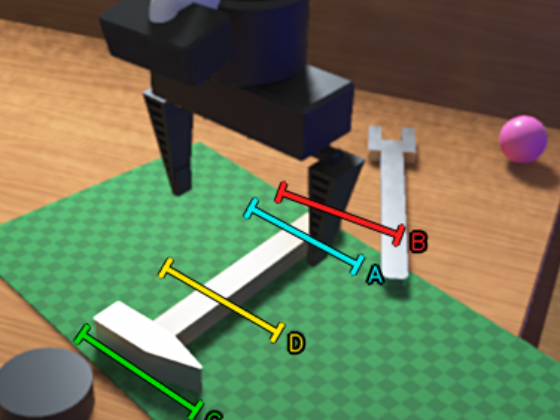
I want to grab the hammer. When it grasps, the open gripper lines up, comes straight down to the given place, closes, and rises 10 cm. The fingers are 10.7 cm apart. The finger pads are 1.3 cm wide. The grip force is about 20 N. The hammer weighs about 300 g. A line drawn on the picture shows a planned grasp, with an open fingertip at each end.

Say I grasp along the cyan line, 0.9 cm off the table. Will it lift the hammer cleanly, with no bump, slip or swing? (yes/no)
no
